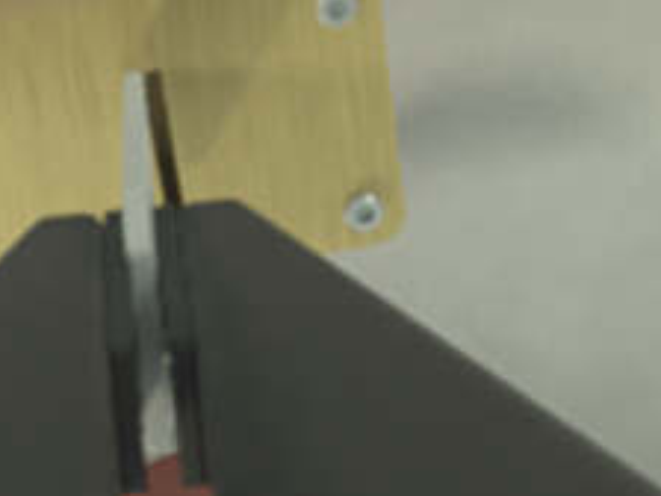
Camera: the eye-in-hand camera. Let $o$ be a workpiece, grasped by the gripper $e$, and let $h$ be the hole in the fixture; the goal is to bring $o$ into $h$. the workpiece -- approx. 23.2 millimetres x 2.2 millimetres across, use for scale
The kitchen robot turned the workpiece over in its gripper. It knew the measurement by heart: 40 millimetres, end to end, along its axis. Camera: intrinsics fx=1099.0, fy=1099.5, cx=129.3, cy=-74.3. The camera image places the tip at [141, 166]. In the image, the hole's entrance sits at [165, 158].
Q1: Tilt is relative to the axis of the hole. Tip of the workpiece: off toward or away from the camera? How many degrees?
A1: Away, 9°
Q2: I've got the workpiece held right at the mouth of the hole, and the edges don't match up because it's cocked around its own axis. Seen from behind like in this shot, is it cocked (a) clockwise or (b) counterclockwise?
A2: a
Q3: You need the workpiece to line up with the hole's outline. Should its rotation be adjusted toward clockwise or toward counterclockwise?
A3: It should be adjusted toward counterclockwise.
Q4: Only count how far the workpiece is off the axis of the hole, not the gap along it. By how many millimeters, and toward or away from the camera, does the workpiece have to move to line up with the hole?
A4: 1.3 mm away from the camera.
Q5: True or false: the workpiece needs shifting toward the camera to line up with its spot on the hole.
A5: False
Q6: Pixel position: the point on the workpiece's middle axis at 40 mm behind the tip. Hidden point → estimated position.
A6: [146, 321]
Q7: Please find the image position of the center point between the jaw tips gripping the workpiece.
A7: [143, 266]
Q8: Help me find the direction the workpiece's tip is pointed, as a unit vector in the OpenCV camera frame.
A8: [0.00, -0.11, 0.99]
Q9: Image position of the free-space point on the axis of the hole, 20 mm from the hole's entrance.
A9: [180, 244]
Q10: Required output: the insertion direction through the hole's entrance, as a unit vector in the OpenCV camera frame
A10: [-0.05, -0.26, 0.97]
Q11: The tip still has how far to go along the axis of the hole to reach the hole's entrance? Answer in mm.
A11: 3.6 mm
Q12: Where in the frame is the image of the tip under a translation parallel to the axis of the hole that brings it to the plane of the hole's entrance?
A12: [140, 152]
